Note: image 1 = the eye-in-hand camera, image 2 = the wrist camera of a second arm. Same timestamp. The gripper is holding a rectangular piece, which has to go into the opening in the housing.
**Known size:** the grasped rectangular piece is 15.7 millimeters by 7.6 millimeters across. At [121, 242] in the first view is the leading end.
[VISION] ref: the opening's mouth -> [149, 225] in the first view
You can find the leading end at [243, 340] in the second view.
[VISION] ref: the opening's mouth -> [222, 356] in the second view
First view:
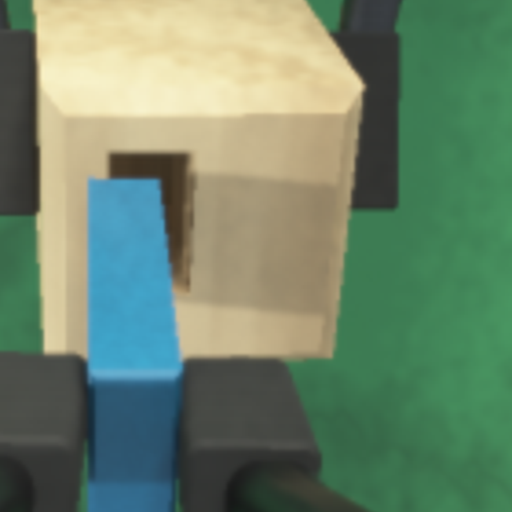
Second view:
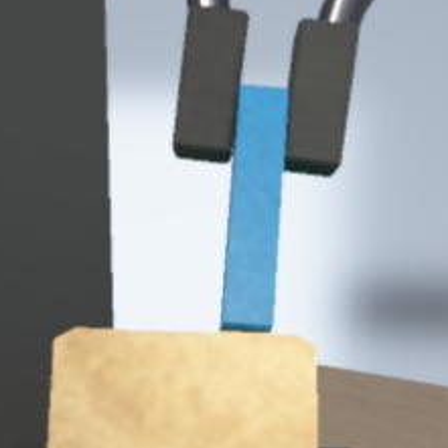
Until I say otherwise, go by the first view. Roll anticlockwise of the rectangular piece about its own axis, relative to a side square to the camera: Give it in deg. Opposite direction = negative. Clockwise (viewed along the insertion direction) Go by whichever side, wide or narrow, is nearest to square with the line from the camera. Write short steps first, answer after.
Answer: Across its leading end, its midline runs from [92, 241] to [151, 242]
Square to the camera, that would run from [92, 243] to [151, 240]
So it's rolled about 4° clockwise
Final answer: -4

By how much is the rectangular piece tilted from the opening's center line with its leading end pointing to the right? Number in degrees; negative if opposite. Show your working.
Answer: Leading end at [121, 242]
30 mm back along its center line: [130, 387]
If it were straight, that would be at [148, 392]
The difference has a component of 17.0 px to the left
At about 11.05 px/mm, that's 17.0 / 11.05 = 1.5 mm
Its tail end leans asin(1.5 / 30) = 3° that way, so its leading end points to the right
Final answer: 3

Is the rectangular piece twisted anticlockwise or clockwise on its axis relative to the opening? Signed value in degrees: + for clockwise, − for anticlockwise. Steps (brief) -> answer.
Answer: Across its leading end, its midline runs from [92, 241] to [151, 242]
Matched to the opening, that would run from [92, 241] to [151, 242]
So it's rolled about 0°
Final answer: 0

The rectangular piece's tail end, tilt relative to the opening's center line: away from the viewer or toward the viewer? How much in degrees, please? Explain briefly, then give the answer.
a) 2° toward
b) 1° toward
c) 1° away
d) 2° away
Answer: Leading end at [121, 242]
30 mm back along its center line: [130, 387]
If it were straight, that would be at [148, 392]
The difference has a component of 8.1 px toward the viewer
At about 9.18 px/mm, that's 8.1 / 9.18 = 0.9 mm
Its tail end leans asin(0.9 / 30) = 2° that way, so its leading end points away from the viewer
Final answer: a

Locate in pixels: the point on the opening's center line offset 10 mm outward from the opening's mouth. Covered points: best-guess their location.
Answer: [159, 267]

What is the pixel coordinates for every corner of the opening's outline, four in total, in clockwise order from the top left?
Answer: [107, 152], [196, 151], [189, 293], [105, 295]

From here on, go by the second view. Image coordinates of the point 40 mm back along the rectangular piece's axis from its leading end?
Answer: [259, 112]

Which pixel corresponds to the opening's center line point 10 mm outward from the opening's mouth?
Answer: [223, 296]

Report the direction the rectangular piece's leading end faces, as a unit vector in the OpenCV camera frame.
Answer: [-0.08, 0.98, -0.18]

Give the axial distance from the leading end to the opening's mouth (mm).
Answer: 2.8 mm

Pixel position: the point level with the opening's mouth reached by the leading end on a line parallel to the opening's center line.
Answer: [243, 357]

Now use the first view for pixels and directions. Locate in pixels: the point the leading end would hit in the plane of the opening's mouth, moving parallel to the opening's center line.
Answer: [119, 230]

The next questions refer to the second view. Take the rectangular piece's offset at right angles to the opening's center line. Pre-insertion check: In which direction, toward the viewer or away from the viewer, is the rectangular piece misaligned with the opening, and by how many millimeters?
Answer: Away from the viewer, 0.8 mm

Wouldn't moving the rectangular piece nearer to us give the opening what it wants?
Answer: Yes

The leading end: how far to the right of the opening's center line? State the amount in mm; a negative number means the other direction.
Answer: 3.3

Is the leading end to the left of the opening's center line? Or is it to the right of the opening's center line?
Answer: Right

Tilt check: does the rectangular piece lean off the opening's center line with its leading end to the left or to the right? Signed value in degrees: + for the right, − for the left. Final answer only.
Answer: -3
